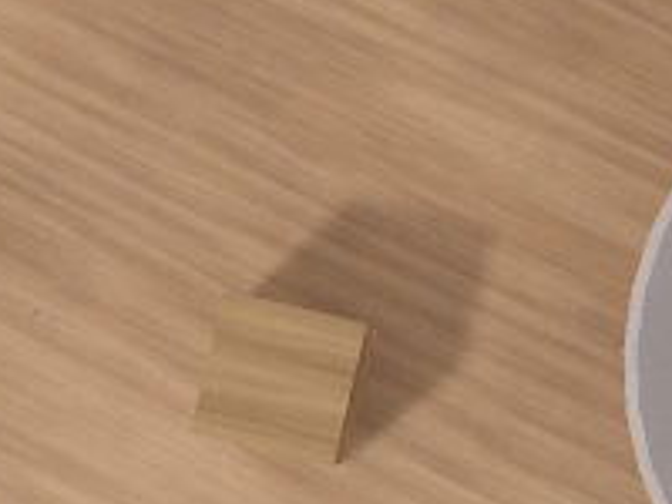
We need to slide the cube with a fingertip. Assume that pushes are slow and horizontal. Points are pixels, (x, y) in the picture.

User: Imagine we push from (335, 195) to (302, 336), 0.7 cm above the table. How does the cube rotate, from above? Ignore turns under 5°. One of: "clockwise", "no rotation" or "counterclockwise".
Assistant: no rotation
